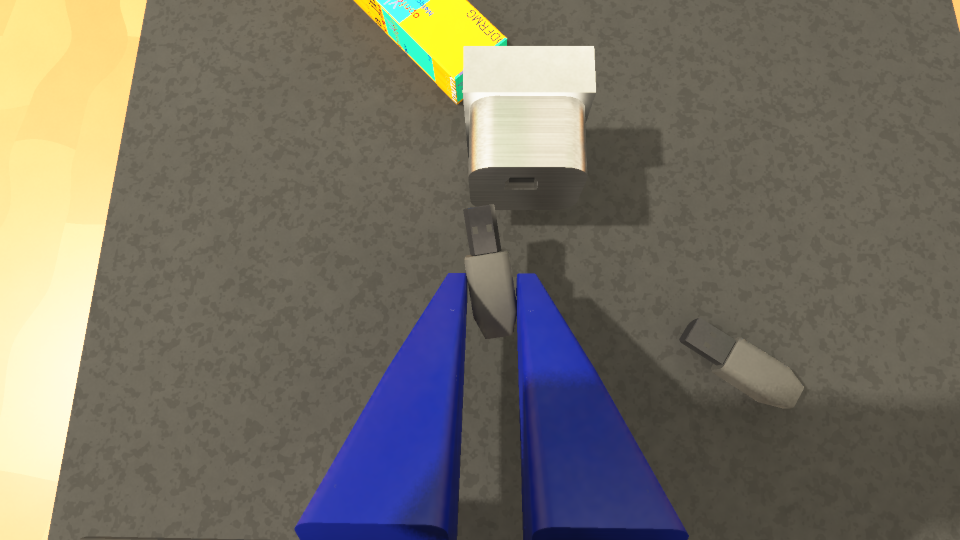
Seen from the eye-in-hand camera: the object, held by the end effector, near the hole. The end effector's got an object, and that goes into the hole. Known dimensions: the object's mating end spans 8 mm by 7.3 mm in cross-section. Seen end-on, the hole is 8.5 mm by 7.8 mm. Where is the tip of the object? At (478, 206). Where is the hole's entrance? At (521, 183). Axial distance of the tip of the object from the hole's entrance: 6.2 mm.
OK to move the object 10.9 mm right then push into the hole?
No. Tilt the object's tail end 9.0 degrees left and 20.2 degrees closer to the camera, pivoting on its tip. Then make that move, and slide it straight in.
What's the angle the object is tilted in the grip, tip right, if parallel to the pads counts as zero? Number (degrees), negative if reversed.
-9.3
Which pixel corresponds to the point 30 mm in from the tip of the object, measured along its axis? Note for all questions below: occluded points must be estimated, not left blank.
(496, 321)
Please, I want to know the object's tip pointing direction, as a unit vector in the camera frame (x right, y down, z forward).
[-0.16, -0.98, -0.10]
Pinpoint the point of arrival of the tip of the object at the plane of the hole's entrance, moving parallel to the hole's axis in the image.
(478, 183)
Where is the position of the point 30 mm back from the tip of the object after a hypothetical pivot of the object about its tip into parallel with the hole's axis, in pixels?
(476, 324)
